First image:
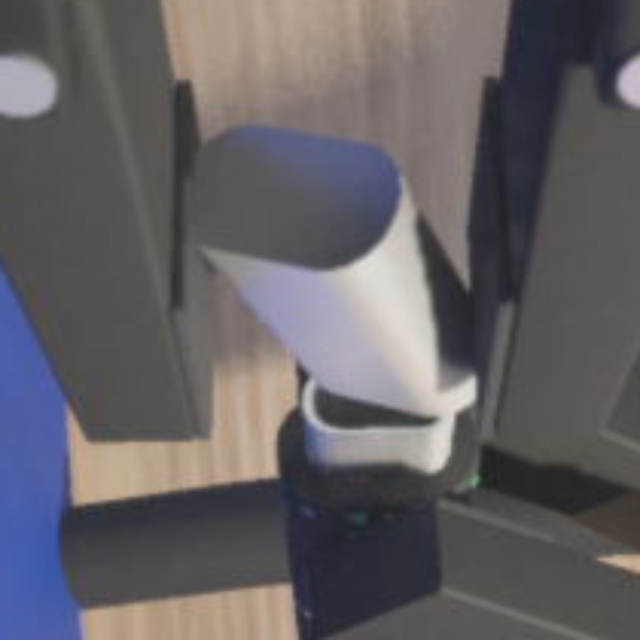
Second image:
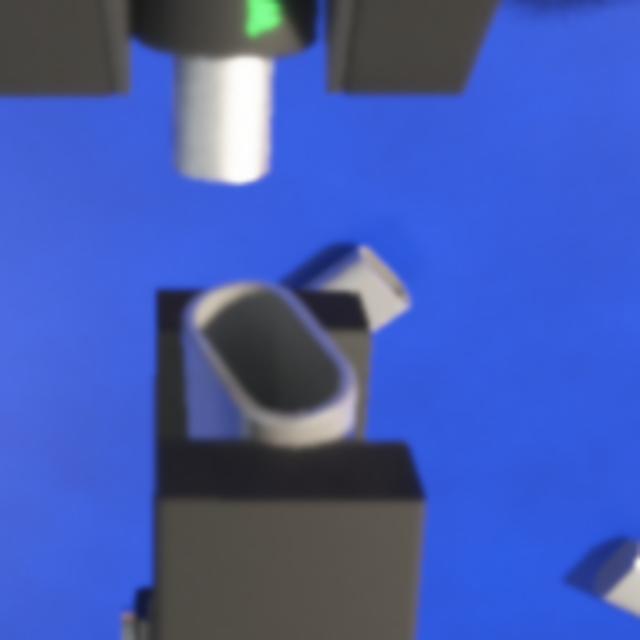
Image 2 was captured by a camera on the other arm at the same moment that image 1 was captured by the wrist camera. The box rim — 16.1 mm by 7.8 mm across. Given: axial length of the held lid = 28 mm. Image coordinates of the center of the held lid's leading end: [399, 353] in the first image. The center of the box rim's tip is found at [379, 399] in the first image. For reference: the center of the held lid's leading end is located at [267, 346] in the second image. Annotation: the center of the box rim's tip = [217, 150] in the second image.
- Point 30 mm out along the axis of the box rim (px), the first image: [383, 226]
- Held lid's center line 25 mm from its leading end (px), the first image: [297, 213]
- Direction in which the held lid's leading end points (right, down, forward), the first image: [0.33, 0.25, 0.91]
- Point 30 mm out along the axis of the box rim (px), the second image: [208, 470]
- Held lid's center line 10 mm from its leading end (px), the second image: [267, 426]
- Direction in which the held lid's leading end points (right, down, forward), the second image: [-0.01, -0.73, -0.68]
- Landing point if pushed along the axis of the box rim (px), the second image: [275, 157]
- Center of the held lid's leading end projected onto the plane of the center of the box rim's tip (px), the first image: [395, 439]

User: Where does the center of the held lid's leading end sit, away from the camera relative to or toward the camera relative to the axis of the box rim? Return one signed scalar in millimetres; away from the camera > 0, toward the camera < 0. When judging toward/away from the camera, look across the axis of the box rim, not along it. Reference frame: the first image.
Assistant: -4.6

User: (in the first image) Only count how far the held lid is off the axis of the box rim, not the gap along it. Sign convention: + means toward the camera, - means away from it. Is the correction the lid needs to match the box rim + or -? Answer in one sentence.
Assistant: The correction is -.

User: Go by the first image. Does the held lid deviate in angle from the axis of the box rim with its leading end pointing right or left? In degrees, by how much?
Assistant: Right, 19.7°

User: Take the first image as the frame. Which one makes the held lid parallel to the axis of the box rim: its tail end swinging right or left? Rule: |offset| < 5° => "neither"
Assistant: Right

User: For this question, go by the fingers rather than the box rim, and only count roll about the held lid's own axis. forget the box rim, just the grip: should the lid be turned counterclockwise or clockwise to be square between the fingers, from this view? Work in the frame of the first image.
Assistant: counterclockwise

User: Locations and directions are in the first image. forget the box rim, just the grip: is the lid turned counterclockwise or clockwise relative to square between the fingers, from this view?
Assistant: clockwise

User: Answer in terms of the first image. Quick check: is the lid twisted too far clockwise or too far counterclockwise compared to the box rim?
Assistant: clockwise

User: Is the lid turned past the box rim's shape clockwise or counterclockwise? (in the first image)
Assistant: clockwise

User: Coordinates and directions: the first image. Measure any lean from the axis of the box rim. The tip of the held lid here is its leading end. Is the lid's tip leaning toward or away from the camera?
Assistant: It's leaning away from the camera.

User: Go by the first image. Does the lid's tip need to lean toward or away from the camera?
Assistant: It needs to lean toward the camera.

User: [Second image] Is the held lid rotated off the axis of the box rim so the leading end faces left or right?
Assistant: Left

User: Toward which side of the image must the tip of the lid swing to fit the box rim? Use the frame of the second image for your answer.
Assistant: Right
